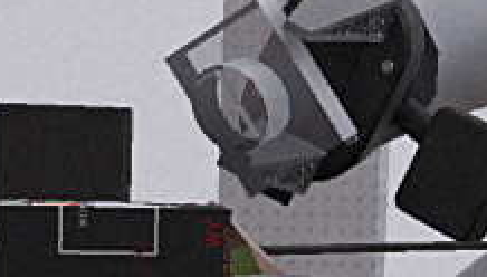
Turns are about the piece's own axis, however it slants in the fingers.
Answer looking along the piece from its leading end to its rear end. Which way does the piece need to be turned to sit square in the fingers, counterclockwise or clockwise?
counterclockwise

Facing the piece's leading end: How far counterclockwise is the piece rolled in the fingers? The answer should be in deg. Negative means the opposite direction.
-31

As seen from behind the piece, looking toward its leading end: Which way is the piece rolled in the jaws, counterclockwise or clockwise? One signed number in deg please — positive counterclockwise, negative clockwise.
31

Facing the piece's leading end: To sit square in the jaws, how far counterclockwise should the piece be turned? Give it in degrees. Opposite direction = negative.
31
